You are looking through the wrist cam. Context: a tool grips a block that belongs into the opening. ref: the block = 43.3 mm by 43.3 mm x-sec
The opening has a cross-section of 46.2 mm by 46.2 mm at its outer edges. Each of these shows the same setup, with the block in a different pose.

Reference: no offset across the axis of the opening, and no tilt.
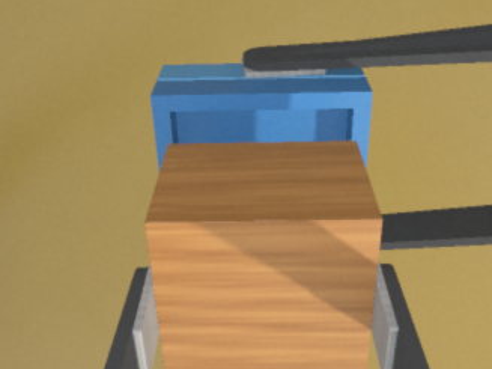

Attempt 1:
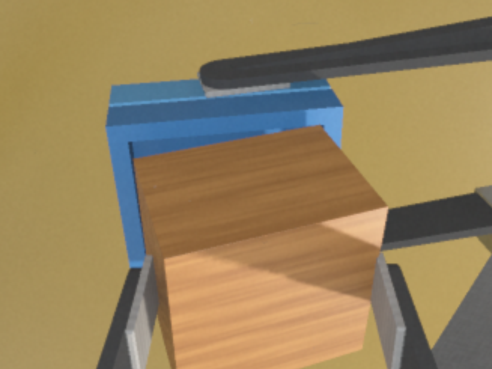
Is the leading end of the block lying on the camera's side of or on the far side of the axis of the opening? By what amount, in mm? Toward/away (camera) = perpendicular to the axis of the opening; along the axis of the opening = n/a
Camera's side, 3.4 mm
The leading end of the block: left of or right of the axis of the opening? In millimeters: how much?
0.0 mm
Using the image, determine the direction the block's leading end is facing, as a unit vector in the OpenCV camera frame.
[-0.33, -0.54, 0.77]

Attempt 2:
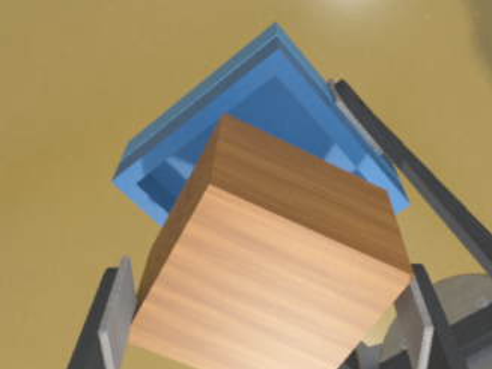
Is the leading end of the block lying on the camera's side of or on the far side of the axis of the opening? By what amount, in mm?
Far side, 2.6 mm
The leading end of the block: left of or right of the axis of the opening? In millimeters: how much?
Right, 0.4 mm
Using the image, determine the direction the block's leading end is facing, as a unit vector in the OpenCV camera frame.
[0.04, -0.47, 0.88]

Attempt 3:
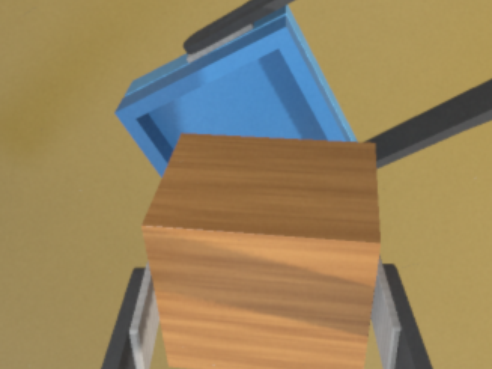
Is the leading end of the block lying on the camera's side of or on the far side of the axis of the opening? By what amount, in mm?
Camera's side, 1.8 mm
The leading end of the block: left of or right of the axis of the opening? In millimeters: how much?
Right, 9.8 mm
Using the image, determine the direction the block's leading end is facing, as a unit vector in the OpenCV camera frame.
[0.14, -0.58, 0.80]

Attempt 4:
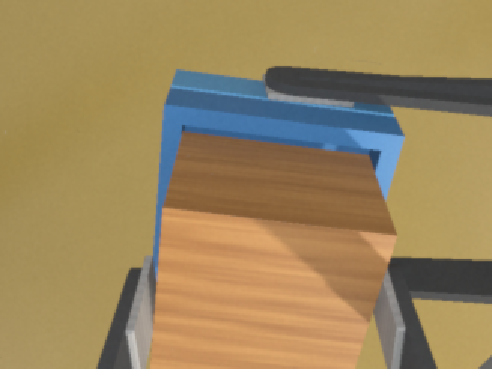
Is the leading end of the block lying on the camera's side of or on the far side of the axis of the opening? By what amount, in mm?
Camera's side, 0.2 mm
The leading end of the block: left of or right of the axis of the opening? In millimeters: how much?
Left, 1.2 mm
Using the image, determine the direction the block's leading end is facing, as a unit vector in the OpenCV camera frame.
[0.01, -0.48, 0.88]

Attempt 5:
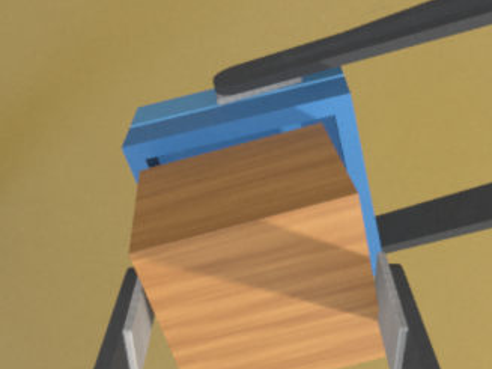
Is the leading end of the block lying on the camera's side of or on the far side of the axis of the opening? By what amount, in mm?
Camera's side, 0.8 mm
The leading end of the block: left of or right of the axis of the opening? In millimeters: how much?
Left, 2.5 mm
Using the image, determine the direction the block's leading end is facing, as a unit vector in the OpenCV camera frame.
[-0.11, -0.46, 0.88]

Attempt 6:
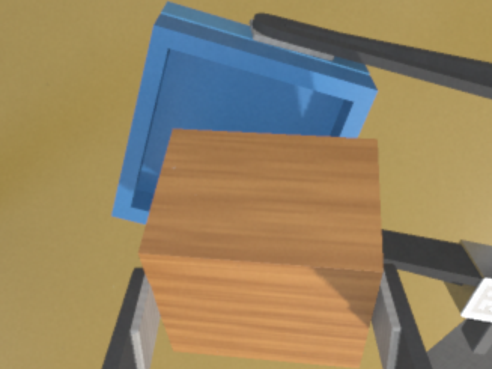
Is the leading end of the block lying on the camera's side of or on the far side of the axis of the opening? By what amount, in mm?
Far side, 3.4 mm
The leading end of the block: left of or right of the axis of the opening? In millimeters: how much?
Right, 9.6 mm
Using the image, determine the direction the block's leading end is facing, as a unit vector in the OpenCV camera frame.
[0.11, -0.75, 0.65]

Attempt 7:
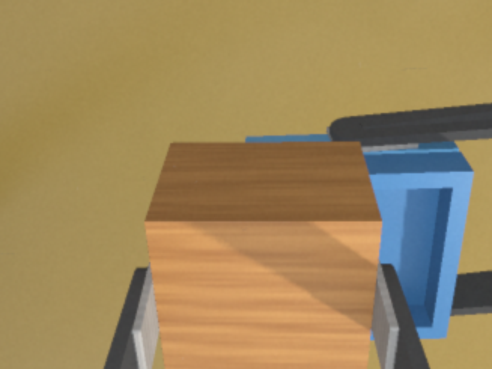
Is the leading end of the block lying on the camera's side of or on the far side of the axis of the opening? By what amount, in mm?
Camera's side, 19.0 mm
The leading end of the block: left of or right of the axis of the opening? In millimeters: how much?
Left, 20.6 mm
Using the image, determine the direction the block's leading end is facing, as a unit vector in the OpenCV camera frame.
[0.03, -0.48, 0.88]
